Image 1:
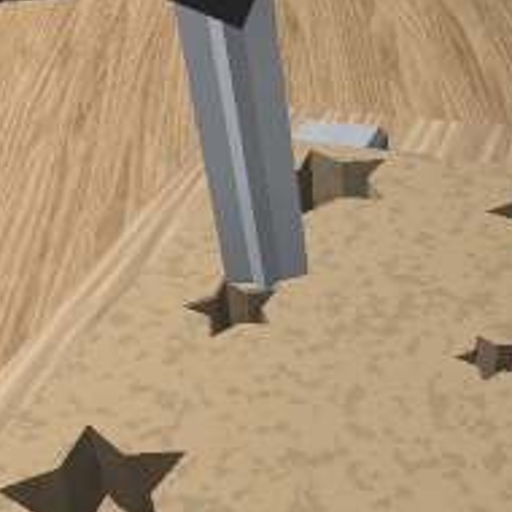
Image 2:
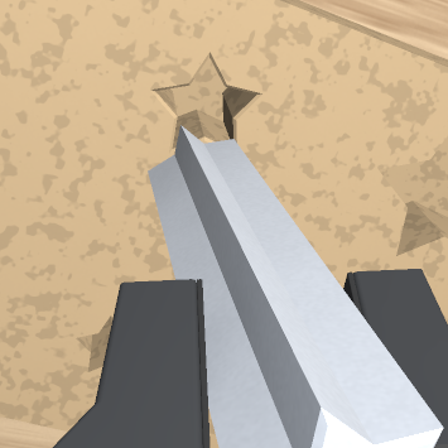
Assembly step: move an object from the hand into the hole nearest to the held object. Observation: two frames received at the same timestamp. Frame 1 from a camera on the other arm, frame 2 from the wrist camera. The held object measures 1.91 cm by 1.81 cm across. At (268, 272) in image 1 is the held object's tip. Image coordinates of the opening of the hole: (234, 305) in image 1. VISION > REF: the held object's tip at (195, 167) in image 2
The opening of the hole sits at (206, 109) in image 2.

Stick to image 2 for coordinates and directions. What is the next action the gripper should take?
Swing the object's rear end 4° left and 3° farther from the camera, pivoting on its tip. Turn it 21° clockwise, as seen from its rear end. Move the object 5.4 mm right and 8.1 mm closer to the camera. Then push it straight in.
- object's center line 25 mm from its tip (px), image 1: (252, 173)
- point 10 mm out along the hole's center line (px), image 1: (230, 271)
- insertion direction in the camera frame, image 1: [0.09, 0.78, 0.62]
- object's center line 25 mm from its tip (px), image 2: (214, 208)
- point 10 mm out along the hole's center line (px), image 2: (210, 123)
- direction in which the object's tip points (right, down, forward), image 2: [-0.23, -0.18, 0.96]
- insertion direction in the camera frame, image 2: [-0.17, -0.25, 0.95]
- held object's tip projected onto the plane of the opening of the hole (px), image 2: (191, 149)
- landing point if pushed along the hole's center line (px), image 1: (271, 312)

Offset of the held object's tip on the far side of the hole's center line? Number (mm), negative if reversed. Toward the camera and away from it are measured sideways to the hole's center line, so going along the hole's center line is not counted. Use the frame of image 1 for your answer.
-4.3
